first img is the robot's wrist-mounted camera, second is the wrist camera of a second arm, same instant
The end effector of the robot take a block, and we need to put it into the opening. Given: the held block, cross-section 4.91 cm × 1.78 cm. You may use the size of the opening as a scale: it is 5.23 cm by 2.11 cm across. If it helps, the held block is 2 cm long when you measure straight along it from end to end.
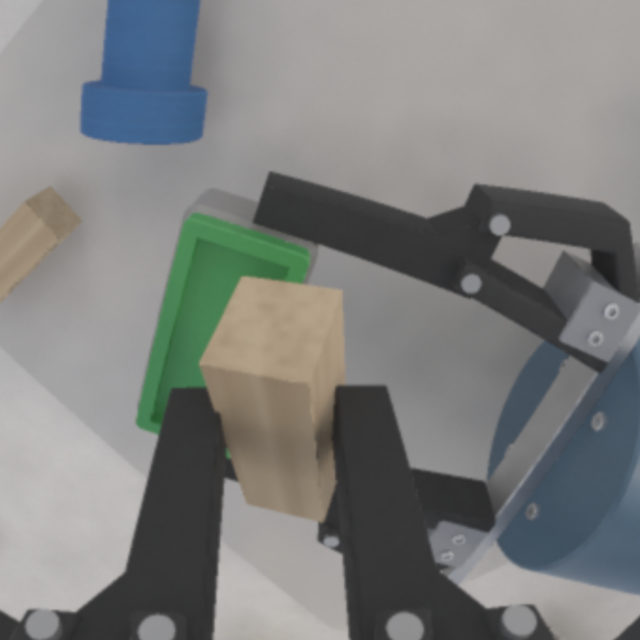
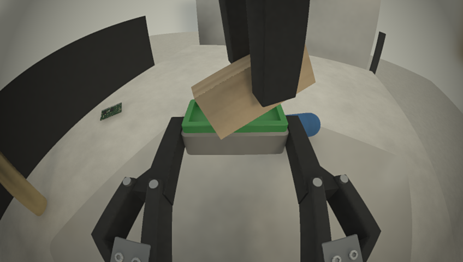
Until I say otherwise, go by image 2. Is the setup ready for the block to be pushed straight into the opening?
No. Tilt the block's back end 25° right and 3° to the near side, pivoting on its leading end. Twist it 20° clockwise, as seen from its back end. Shift the block 15 mm left and 18 mm to the far side. Then push it straight in.
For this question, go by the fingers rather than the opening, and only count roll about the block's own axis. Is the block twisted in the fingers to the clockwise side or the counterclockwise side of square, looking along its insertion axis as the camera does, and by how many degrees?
the counterclockwise side, 6 degrees
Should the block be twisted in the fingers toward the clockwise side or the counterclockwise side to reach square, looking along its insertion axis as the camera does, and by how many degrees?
the clockwise side, 6 degrees
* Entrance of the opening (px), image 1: (212, 351)
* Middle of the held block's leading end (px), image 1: (302, 371)
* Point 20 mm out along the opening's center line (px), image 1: (193, 397)
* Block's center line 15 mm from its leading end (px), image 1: (280, 432)
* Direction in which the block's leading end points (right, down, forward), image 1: [0.32, -0.81, 0.49]
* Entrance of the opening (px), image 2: (234, 110)
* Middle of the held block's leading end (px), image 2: (263, 101)
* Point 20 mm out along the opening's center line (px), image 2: (234, 79)
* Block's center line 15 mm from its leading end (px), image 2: (250, 73)
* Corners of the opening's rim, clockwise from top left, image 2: (194, 101), (274, 100), (281, 120), (188, 121)
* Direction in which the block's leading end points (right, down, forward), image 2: [0.42, 0.73, 0.54]
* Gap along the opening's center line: 18 mm
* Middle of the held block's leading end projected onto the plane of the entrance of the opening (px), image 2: (260, 131)
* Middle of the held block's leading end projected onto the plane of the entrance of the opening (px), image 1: (308, 331)
